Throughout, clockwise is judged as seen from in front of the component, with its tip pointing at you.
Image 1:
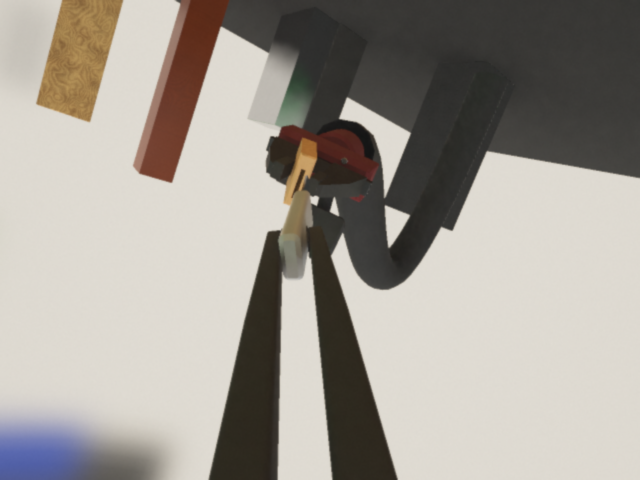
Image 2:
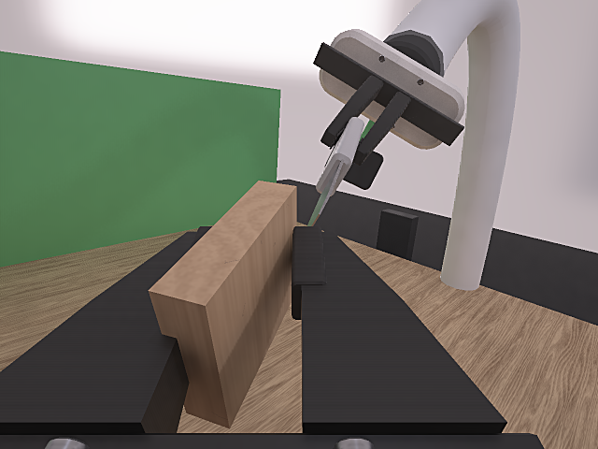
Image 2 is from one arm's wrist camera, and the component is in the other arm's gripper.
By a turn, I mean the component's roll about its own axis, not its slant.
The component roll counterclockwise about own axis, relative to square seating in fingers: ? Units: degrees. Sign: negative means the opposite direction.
0
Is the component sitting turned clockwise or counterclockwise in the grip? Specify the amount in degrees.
0 degrees
